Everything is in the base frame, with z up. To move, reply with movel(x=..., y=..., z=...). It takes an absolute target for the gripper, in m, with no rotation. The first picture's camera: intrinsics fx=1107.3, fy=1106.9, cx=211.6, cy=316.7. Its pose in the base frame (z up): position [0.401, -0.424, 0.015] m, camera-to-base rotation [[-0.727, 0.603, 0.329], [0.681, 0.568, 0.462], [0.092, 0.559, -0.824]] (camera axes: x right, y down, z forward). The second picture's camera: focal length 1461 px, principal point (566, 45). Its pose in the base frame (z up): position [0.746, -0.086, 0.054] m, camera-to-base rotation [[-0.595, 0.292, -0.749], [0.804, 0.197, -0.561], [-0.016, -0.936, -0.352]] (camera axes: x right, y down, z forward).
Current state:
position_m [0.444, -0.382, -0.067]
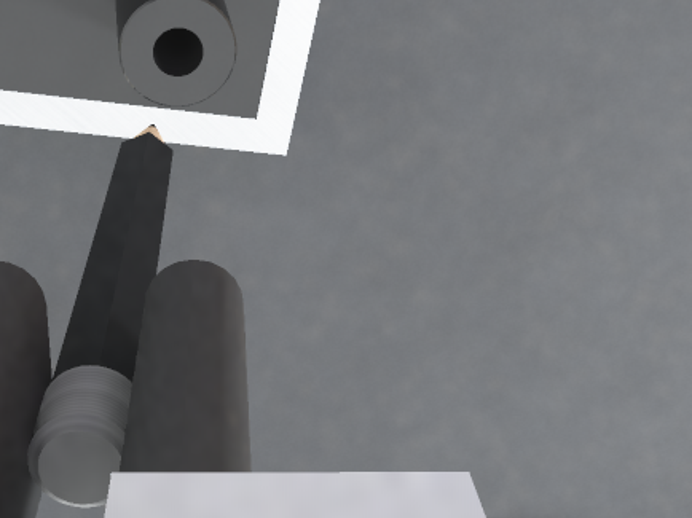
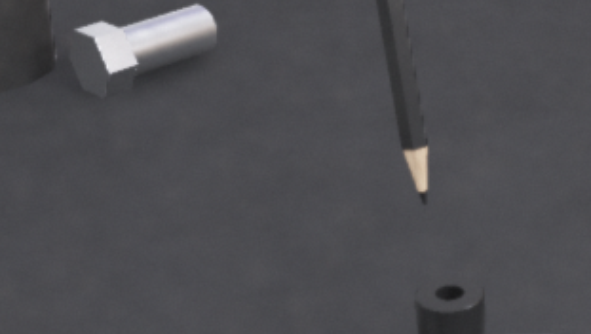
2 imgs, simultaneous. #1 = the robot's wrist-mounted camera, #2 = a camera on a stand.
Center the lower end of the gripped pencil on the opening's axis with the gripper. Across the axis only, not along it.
movel(x=0.439, y=-0.378, z=-0.067)
